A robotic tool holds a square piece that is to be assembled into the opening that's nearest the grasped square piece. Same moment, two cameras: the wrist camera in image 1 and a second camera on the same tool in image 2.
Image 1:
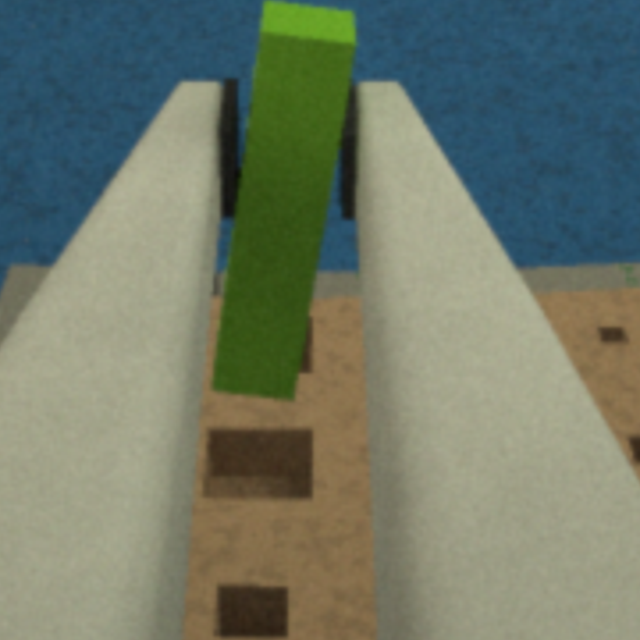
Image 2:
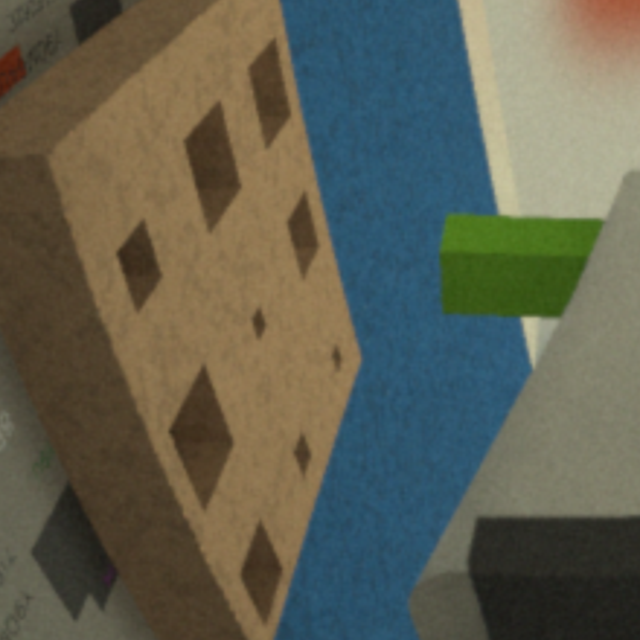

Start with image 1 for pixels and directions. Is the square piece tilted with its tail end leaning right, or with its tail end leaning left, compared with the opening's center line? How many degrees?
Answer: right, 8°

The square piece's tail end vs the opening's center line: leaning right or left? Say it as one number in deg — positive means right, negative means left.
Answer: 8

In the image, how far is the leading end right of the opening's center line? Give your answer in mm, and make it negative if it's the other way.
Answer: 1.9

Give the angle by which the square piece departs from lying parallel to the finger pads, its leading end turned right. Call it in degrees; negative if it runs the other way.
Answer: -8

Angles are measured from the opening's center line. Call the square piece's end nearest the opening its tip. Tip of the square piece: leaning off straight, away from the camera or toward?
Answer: Toward

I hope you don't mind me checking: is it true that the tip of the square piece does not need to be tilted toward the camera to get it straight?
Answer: Yes

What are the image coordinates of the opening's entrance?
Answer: (251, 611)

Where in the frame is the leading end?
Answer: (253, 372)

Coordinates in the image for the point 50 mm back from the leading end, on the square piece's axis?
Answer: (296, 101)

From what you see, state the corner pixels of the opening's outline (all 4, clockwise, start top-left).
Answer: (217, 584), (288, 586), (287, 638), (213, 637)

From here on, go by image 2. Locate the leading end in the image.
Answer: (444, 263)

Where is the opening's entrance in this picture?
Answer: (140, 265)

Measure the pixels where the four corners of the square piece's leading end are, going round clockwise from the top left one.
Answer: (446, 213), (448, 274), (441, 314), (439, 250)

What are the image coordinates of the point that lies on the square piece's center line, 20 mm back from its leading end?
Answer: (554, 267)

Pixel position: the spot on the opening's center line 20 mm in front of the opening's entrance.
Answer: (230, 263)

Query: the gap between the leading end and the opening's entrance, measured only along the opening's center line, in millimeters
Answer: 61.8 mm

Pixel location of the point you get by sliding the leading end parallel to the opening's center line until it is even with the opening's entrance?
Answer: (143, 272)

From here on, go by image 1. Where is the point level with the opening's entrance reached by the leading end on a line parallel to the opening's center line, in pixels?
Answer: (261, 609)

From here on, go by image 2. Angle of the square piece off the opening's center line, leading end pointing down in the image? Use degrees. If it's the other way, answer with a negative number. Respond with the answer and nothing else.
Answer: -6

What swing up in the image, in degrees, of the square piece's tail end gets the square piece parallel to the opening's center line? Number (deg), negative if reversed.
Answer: 6

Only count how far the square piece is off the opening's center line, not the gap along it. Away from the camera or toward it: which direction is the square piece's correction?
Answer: Toward the camera.

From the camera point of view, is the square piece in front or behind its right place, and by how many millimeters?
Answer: Behind, 1.4 mm
